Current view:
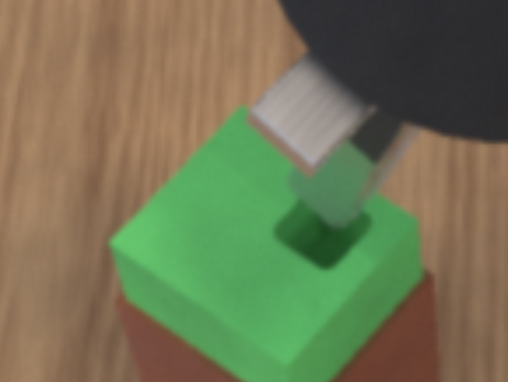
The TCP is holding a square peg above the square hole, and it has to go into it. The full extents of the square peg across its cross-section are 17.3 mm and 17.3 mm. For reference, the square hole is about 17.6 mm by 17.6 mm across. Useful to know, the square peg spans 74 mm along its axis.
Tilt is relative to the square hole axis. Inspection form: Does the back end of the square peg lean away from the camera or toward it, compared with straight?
The back end leans 14° toward the camera.
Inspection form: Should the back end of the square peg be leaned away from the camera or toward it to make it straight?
The back end should be leaned 14° away from the camera.
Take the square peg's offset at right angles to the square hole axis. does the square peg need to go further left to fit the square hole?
yes
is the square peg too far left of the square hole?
no
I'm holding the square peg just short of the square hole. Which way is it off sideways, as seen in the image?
Right.
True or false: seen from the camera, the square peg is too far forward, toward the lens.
False
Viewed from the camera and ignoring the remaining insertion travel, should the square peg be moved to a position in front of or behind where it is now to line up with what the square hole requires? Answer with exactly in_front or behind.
in_front
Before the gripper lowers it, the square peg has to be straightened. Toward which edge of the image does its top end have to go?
Left
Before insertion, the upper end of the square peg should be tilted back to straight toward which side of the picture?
Left
